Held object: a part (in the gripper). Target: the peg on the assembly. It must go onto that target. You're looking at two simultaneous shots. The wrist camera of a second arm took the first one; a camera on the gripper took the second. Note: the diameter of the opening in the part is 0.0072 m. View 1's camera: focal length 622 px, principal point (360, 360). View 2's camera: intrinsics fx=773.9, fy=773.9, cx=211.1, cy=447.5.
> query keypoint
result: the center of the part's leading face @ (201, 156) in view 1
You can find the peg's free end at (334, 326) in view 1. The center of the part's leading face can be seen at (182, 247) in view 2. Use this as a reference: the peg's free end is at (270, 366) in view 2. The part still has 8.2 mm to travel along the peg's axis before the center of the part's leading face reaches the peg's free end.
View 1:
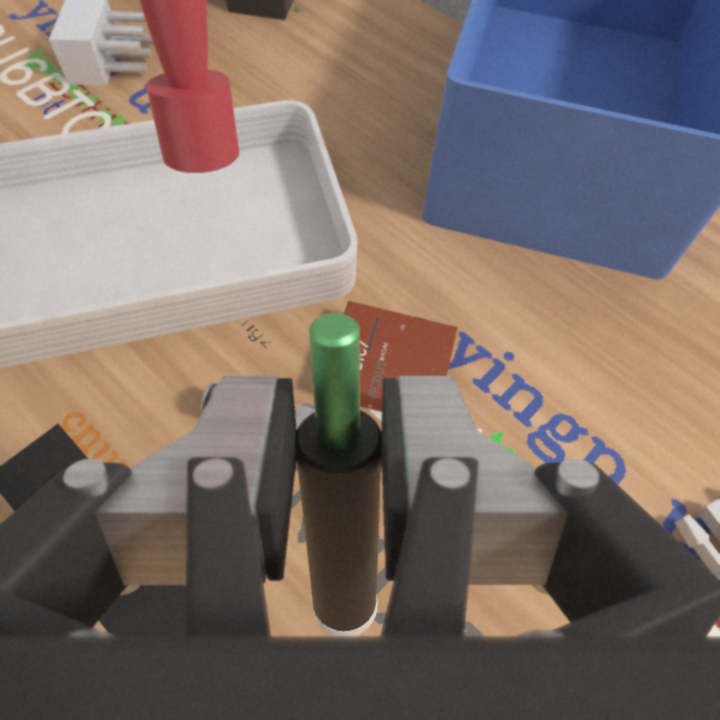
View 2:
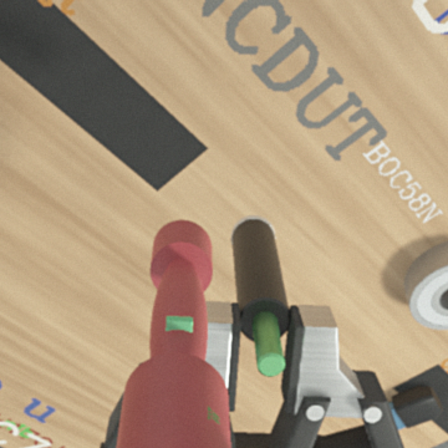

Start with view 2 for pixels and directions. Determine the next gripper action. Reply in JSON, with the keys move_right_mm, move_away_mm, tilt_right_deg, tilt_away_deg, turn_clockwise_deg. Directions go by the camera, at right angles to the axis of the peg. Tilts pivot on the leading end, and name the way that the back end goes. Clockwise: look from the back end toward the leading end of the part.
{"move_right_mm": 17.5, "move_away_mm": 34.5, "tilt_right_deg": 0, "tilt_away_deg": 0, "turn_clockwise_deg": 0}
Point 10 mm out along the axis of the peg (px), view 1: (331, 261)
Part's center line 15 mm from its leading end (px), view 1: (183, 55)
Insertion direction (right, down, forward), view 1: [0.00, 0.73, 0.68]
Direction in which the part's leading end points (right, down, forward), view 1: [0.00, 0.73, 0.68]
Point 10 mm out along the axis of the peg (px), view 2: (274, 389)
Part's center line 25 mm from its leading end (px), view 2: (180, 305)
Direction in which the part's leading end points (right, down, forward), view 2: [-0.01, -0.61, 0.79]
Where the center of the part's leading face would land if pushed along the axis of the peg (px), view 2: (183, 232)
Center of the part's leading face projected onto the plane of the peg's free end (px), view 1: (210, 203)
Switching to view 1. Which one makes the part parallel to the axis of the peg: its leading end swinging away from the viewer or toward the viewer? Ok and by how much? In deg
0°
